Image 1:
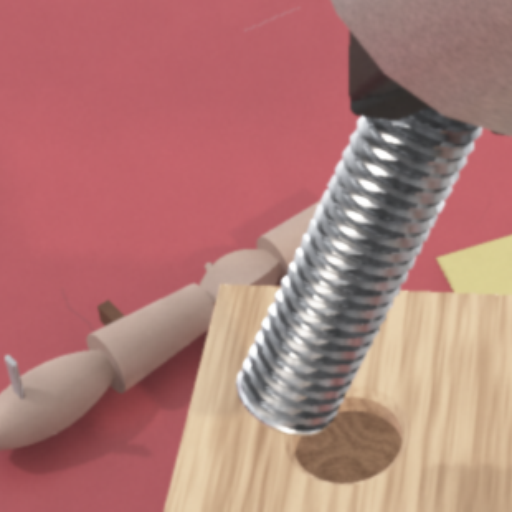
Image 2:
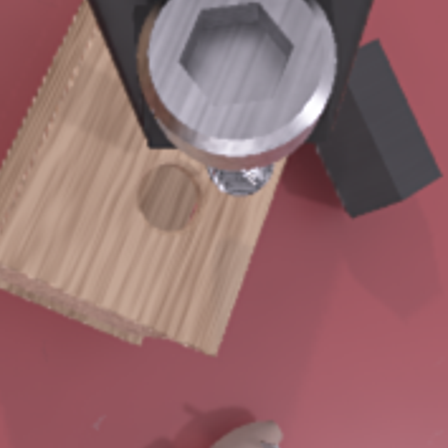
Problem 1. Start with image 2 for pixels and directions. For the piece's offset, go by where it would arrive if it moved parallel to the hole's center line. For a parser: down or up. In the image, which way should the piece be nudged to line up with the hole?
down

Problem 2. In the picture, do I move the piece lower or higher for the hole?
Move it lower in the picture.

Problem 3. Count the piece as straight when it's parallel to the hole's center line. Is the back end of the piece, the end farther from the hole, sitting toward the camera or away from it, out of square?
Toward the camera

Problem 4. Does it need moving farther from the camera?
No.

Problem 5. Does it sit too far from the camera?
Yes.

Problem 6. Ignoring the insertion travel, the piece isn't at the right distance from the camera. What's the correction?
Bring it closer to the camera.

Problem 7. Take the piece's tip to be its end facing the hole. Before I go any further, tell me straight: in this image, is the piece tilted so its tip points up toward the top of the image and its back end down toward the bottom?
No

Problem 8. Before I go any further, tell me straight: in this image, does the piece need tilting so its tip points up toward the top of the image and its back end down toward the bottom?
Yes
